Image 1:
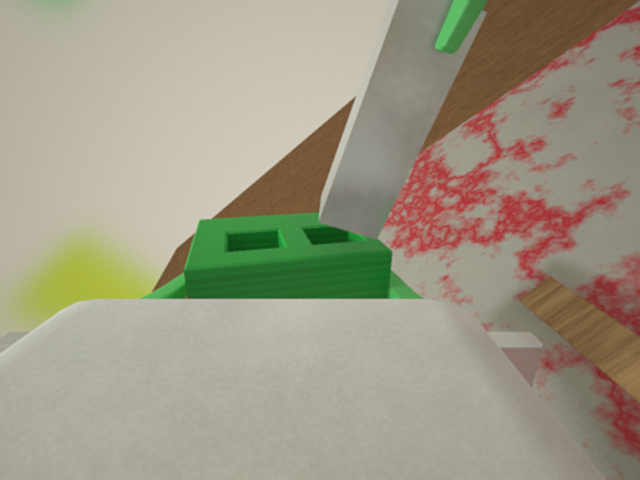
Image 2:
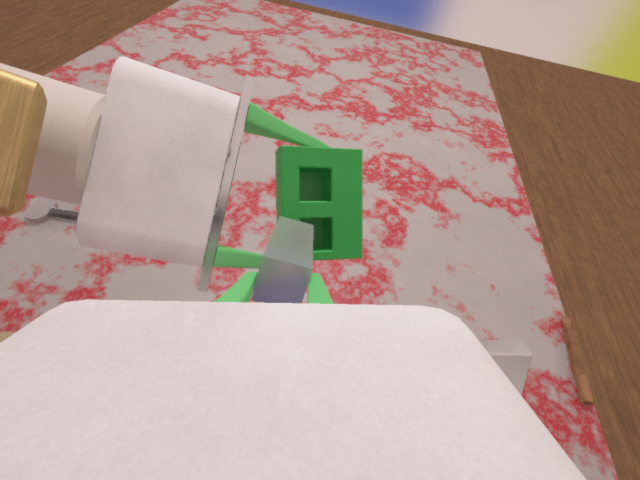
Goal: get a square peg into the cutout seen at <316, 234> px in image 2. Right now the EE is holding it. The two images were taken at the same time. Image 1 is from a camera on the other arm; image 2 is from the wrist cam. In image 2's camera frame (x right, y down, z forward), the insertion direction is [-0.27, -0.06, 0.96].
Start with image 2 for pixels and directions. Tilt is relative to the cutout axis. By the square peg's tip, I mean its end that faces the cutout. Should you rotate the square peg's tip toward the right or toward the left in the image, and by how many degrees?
Toward the left, 14°
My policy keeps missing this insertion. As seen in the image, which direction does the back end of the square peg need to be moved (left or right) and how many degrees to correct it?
Right, 14 degrees
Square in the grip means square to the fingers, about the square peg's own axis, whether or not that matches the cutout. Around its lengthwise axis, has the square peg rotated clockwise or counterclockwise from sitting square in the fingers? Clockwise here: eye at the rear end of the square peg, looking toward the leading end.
clockwise
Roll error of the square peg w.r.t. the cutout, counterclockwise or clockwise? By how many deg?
clockwise, 15°
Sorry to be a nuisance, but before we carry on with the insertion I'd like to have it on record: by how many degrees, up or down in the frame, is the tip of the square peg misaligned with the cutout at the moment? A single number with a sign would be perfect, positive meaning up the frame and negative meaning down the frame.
+14°
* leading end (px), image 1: (347, 216)
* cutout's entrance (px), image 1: (332, 233)
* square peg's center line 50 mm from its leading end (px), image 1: (412, 58)
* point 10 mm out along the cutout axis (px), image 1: (332, 209)
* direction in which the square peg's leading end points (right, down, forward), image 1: [-0.30, 0.81, 0.51]
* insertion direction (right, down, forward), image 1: [-0.01, 0.93, 0.35]
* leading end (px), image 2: (292, 236)
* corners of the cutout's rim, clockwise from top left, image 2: (300, 218), (332, 218), (332, 250), (300, 251)
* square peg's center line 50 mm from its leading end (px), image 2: (284, 271)
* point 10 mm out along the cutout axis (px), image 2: (320, 235)
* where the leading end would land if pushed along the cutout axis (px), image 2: (288, 235)
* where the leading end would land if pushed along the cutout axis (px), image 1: (345, 249)
